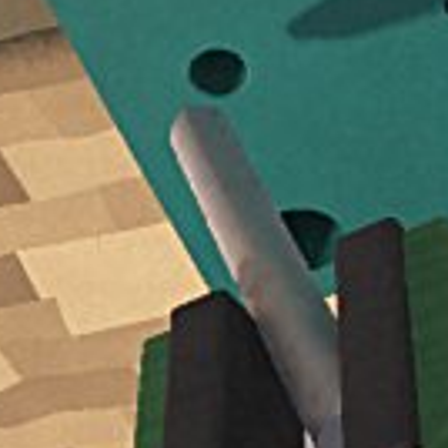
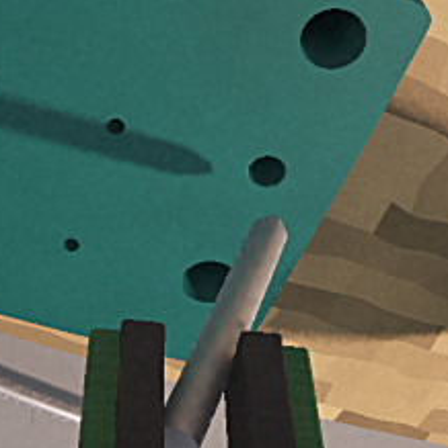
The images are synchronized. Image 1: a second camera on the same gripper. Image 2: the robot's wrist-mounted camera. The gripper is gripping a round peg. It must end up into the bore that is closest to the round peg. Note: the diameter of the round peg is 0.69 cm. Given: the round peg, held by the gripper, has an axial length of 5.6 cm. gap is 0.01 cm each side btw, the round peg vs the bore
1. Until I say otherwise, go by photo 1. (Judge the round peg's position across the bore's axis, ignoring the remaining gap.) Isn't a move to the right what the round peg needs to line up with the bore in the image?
Yes

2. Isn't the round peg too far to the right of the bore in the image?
No

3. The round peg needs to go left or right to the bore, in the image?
Right

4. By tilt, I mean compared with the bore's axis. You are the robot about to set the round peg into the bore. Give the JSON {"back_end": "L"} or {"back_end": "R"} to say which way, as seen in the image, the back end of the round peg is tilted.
{"back_end": "R"}

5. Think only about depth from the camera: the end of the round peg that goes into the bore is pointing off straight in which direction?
Away from the camera

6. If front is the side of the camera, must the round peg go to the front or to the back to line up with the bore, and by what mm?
To the back, 2.2 mm.

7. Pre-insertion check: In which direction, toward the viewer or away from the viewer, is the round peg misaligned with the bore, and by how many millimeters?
Toward the viewer, 2.2 mm

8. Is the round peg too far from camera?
No
